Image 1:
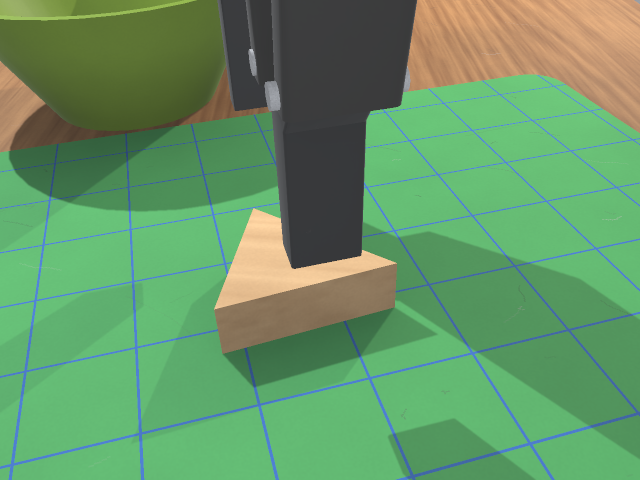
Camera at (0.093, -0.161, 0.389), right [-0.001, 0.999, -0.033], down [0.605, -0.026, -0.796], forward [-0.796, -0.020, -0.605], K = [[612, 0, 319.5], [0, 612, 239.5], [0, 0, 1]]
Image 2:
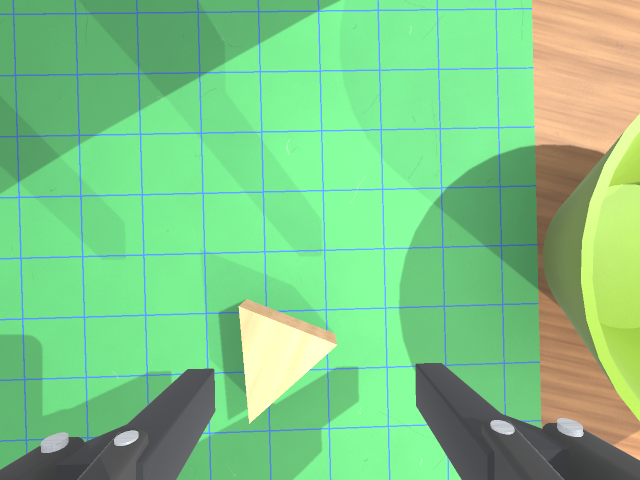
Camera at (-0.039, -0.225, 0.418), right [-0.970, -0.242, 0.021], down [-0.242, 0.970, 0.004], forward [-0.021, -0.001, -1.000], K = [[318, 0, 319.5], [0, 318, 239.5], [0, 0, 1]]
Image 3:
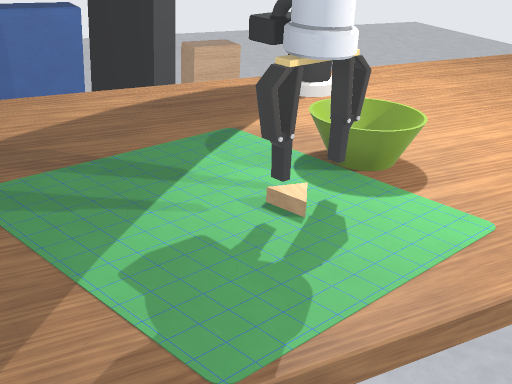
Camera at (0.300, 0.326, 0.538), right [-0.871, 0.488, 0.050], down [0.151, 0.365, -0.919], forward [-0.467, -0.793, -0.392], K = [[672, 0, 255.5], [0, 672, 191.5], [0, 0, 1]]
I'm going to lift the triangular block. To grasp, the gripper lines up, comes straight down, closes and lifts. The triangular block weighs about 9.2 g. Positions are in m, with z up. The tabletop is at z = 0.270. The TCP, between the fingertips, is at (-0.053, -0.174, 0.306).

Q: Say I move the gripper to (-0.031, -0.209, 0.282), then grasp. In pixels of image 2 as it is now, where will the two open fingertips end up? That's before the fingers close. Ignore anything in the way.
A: (201, 272) and (368, 268)

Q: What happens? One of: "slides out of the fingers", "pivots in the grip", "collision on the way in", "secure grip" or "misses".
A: misses

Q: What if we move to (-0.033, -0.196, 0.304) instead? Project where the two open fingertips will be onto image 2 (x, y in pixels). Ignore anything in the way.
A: (176, 315) and (376, 310)

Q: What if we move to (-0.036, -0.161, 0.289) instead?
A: (178, 393) and (354, 389)

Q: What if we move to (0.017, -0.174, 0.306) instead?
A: (18, 344) and (224, 339)

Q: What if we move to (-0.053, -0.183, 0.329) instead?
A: (196, 401) and (449, 394)
